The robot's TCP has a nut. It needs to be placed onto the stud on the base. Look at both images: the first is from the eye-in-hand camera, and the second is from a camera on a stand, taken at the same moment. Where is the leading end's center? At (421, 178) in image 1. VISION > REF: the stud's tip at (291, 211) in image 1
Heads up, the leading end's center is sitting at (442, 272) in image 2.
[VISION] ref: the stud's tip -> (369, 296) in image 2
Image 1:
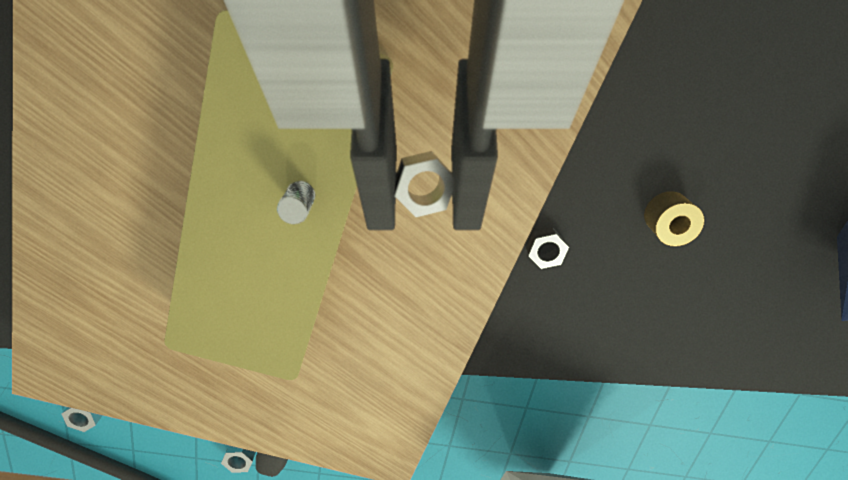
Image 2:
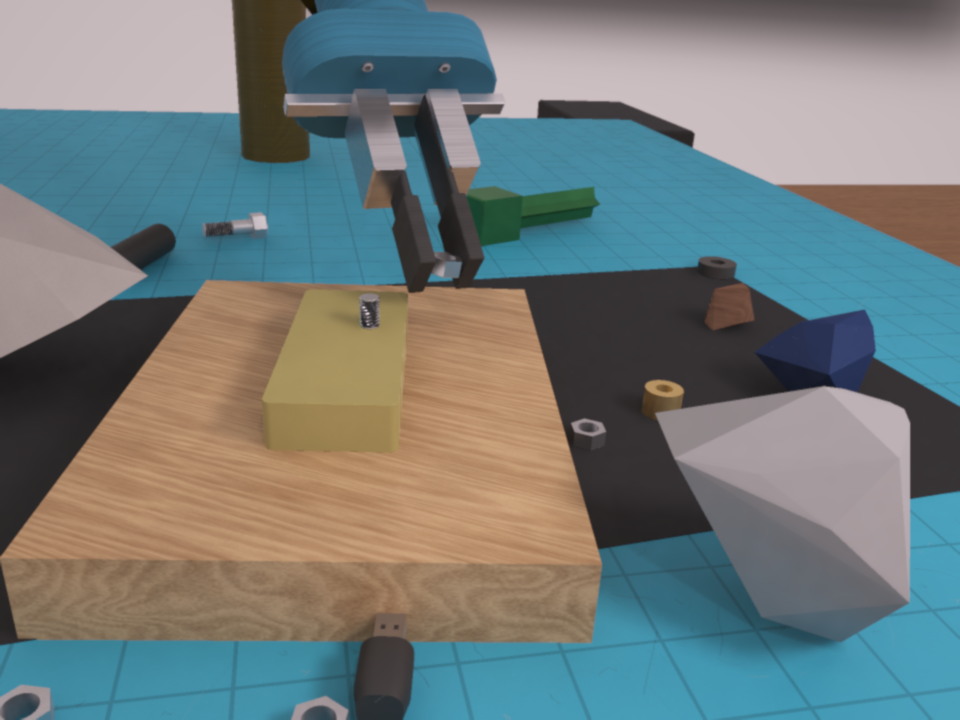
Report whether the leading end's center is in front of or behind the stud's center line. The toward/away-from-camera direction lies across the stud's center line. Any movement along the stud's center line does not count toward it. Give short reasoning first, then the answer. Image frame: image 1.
Image 1: leading end at (421, 178), stud at (291, 211)
Image 2: leading end at (442, 272), stud at (369, 296)
Let g be the gap along the axis, d the offset away from image 1's camera, and s the offset to the right in image 1
s ≈ 28.1 mm
In image 1 it looks -21.7 mm out along the axis: 0.45 g + 0.87 d - 0.2 s = -21.7
In image 2 it looks 9.8 mm out along the axis: 0.94 g - 0.34 d - 0.03 s = 9.8
Solving: g = 3.9 mm, d = -20.5 mm
Answer: In front

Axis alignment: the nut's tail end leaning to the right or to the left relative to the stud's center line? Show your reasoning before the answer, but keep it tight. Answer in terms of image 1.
Leading end at (421, 178)
10 mm back along its center line: (428, 193)
If it were straight, that would be at (421, 194)
The difference has a component of 6.8 px to the right
At about 4.4 px/mm, that's 6.8 / 4.4 = 1.5 mm
Its tail end leans asin(1.5 / 10) = 9° that way, so its leading end points to the left
Answer: Right

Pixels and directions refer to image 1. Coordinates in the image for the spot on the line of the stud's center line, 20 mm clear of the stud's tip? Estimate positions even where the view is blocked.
(272, 246)

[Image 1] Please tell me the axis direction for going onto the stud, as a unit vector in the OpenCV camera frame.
[0.00, -0.45, 0.89]

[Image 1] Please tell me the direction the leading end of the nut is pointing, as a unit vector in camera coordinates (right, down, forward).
[-0.16, -0.44, 0.88]

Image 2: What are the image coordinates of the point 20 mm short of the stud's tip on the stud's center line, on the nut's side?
(369, 246)

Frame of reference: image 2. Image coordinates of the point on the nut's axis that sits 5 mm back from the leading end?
(445, 260)

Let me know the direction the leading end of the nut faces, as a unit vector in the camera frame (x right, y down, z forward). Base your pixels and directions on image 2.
[-0.20, 0.91, 0.35]

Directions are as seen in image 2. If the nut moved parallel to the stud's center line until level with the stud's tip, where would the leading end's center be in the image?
(442, 281)

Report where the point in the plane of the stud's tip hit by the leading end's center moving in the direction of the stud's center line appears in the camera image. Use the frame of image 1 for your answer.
(421, 173)

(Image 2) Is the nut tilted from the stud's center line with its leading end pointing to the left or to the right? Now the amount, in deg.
9 deg left
